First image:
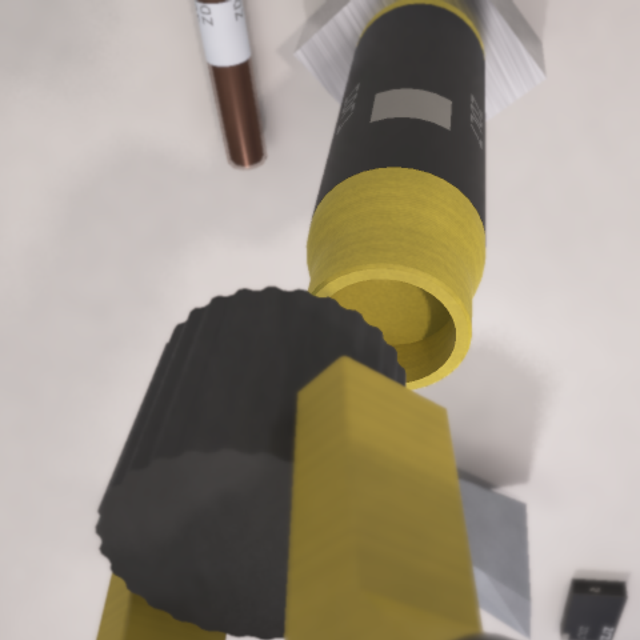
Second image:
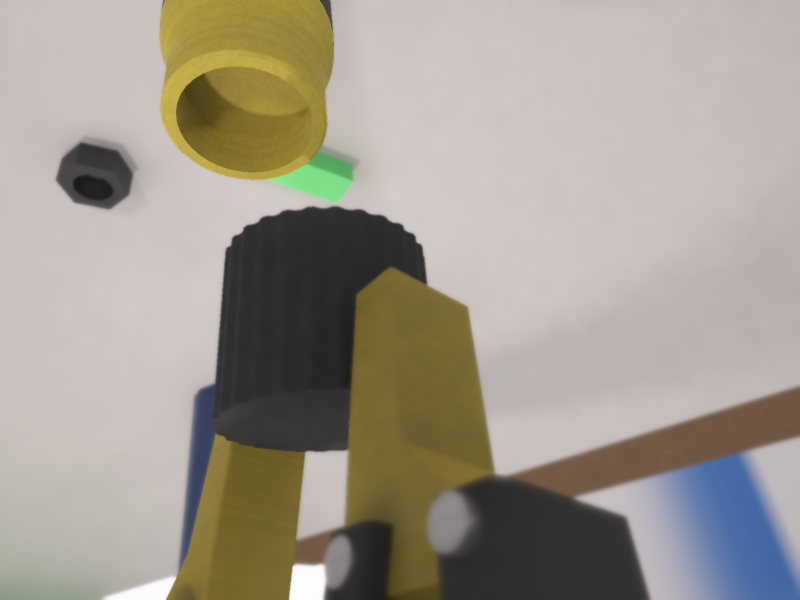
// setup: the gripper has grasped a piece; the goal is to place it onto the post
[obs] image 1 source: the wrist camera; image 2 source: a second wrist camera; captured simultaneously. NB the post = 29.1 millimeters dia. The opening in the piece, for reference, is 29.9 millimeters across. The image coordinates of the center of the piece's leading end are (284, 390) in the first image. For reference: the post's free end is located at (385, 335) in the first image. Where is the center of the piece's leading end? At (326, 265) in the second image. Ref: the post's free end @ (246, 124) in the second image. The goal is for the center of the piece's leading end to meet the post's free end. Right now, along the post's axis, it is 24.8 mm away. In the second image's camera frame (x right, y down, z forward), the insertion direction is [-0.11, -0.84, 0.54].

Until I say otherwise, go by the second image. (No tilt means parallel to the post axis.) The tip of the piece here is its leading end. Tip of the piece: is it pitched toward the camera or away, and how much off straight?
Toward, 6°
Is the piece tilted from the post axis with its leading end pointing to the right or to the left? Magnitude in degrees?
1° right
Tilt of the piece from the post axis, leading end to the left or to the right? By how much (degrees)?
1° right
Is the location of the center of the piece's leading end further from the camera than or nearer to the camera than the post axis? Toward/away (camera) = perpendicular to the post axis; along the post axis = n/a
further
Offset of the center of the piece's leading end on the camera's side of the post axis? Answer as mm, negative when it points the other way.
-9
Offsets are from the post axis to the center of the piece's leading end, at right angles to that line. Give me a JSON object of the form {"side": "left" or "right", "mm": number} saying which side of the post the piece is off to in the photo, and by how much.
{"side": "right", "mm": 14}
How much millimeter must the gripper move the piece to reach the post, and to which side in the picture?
14 mm to the left
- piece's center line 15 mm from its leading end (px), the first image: (267, 469)
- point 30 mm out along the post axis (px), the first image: (367, 476)
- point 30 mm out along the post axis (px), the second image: (240, 257)
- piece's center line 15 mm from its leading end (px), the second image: (327, 344)
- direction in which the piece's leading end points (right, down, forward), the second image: [-0.07, -0.89, 0.46]
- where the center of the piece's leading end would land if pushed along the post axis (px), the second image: (321, 163)
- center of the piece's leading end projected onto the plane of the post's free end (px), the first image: (311, 278)
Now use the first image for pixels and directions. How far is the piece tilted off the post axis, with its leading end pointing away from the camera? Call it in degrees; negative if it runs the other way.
+6
